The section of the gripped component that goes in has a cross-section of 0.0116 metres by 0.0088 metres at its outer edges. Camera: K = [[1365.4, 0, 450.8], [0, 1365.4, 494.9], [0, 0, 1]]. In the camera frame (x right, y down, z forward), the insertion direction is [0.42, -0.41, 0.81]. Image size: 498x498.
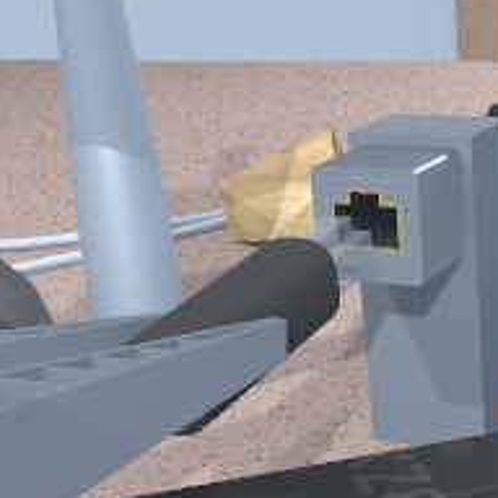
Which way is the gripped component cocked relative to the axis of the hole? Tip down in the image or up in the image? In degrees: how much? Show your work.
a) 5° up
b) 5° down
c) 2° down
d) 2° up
Tip at (342, 247)
30 mm back along its center line: (256, 314)
If it were straight, that would be at (246, 299)
The difference has a component of 17.8 px down in the image
At about 6.7 px/mm, that's 17.8 / 6.7 = 2.7 mm
Its tail end leans asin(2.7 / 30) = 5° that way, so its tip points up in the image
So: a
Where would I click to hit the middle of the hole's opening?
(366, 226)
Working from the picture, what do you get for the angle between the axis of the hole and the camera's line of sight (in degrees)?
32°
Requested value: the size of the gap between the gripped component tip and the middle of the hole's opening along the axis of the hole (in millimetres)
9.0 mm
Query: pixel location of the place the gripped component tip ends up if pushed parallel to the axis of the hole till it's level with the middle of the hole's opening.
(367, 233)
